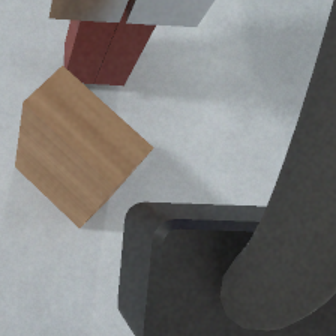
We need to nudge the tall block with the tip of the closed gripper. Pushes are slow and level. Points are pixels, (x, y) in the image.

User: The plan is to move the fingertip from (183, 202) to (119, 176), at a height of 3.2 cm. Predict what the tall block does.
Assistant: It slides along with almost no turn.
